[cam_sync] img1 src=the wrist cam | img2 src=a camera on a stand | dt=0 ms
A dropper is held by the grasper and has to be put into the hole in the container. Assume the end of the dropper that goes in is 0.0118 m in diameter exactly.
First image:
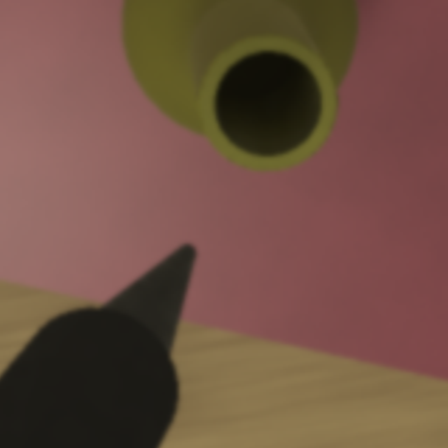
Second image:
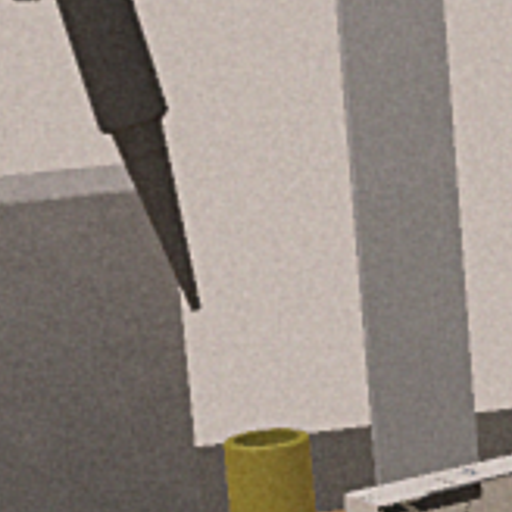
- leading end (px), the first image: (187, 253)
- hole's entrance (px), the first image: (268, 104)
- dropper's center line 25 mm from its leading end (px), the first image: (142, 320)
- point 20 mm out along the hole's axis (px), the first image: (279, 134)
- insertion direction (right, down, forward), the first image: [0.02, -0.22, 0.98]
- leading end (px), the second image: (196, 310)
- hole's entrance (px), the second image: (266, 438)
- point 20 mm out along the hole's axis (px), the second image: (258, 352)
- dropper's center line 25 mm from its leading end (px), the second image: (161, 203)
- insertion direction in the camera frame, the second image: [0.08, 0.98, 0.20]
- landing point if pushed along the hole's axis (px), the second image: (210, 454)
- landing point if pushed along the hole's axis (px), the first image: (182, 186)
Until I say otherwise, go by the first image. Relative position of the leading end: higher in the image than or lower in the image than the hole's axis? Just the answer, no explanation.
lower
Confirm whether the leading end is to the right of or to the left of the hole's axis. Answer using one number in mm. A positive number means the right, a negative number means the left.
-11.9
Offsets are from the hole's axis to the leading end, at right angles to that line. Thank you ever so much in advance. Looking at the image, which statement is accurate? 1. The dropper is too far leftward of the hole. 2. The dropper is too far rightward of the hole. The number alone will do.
1
